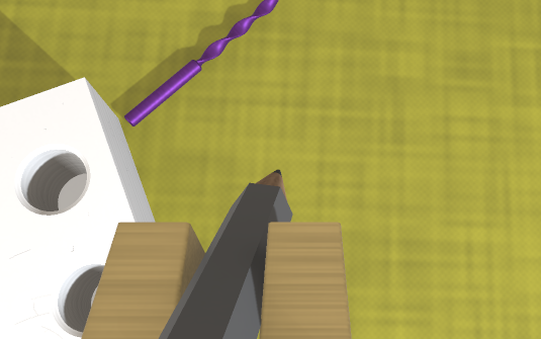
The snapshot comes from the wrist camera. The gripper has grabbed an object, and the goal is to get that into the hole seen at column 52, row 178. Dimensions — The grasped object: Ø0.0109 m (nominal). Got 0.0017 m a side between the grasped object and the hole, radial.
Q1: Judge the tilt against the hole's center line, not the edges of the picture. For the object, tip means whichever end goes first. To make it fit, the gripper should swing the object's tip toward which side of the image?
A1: Left

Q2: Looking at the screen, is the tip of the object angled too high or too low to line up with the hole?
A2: Too high

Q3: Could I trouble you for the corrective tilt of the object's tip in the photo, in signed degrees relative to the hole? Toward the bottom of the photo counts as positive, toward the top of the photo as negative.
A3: +29°

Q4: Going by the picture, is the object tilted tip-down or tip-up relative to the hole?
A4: tip-up

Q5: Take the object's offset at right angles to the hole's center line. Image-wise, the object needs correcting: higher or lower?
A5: Higher

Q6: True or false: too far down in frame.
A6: True

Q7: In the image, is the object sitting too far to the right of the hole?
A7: Yes

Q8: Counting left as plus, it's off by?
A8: -50.8 mm
